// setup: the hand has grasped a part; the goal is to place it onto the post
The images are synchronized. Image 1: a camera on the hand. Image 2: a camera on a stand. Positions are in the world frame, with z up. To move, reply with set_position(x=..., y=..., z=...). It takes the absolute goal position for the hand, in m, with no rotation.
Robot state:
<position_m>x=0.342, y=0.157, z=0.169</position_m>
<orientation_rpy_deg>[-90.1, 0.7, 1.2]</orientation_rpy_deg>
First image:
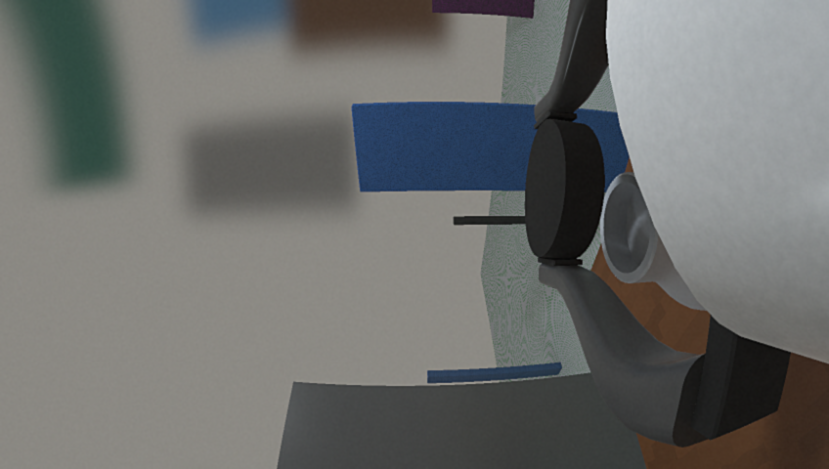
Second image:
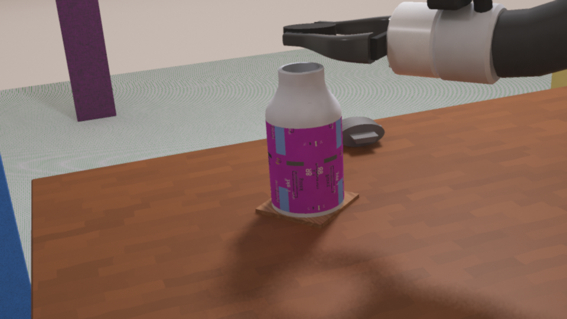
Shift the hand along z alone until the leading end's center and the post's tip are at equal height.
set_position(x=0.342, y=0.157, z=0.147)
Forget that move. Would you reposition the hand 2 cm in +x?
set_position(x=0.362, y=0.157, z=0.169)
